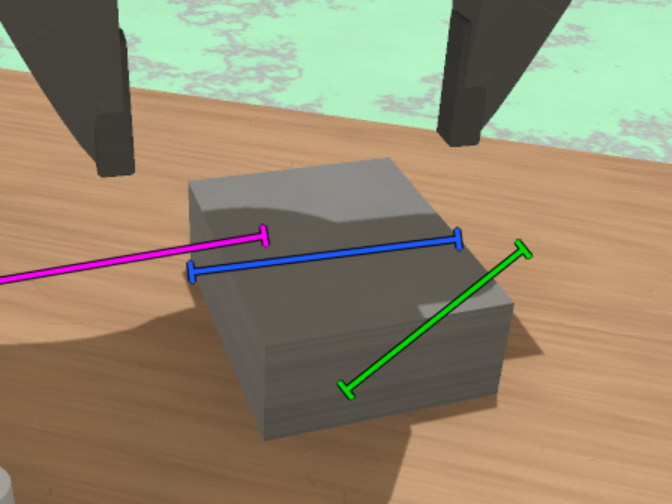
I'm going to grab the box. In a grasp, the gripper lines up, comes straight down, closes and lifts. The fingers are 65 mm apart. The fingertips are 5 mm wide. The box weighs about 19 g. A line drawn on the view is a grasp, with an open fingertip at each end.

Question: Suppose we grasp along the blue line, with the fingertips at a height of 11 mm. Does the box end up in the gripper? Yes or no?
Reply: Yes
